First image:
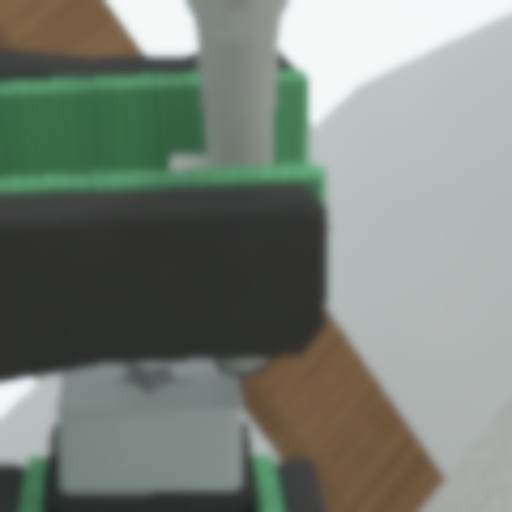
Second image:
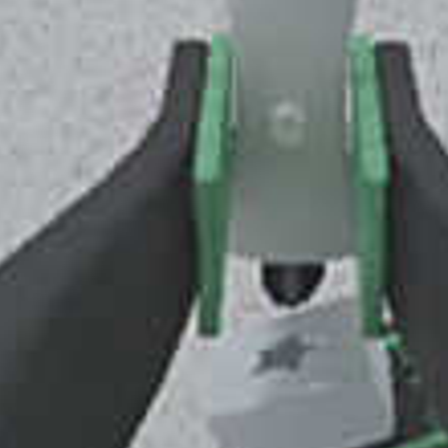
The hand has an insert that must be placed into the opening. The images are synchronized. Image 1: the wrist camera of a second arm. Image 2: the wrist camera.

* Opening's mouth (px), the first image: (149, 374)
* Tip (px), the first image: (242, 369)
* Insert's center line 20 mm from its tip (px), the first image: (240, 186)
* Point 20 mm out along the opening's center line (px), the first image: (146, 156)
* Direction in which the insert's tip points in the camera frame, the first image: [0.02, 0.74, 0.67]
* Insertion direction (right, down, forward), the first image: [0.00, 0.93, 0.37]
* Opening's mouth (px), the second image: (284, 352)
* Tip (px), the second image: (290, 302)
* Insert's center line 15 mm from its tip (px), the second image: (290, 166)
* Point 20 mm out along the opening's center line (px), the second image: (208, 170)
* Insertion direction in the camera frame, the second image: [0.31, 0.92, 0.24]
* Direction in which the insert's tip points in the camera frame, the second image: [-0.03, 0.96, 0.27]
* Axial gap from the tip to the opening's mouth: 0.8 mm
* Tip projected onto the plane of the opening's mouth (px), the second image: (292, 308)
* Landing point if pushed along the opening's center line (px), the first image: (242, 376)
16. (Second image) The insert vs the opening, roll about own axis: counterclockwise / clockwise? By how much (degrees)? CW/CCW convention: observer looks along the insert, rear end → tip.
2.5 deg clockwise
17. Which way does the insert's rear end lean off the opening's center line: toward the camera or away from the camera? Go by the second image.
Toward
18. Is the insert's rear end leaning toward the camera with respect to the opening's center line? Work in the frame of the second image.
Yes
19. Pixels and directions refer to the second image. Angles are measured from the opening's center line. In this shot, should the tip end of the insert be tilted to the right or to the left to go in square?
It should be tilted to the right.
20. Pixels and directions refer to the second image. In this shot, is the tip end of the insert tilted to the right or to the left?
It's tilted to the left.
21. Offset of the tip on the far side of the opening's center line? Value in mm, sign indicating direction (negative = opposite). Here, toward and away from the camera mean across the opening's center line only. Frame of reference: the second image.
+7.9
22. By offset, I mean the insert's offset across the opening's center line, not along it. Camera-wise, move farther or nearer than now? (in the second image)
Nearer
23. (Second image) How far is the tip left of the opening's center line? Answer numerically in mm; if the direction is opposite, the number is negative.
-2.4
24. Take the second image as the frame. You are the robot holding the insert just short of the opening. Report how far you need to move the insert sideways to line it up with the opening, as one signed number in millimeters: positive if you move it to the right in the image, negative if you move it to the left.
-2.4 mm
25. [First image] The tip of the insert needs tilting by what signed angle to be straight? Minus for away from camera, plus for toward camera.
+19.9°
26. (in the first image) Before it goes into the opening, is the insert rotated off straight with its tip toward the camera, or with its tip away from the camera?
It's rotated with its tip away from the camera.
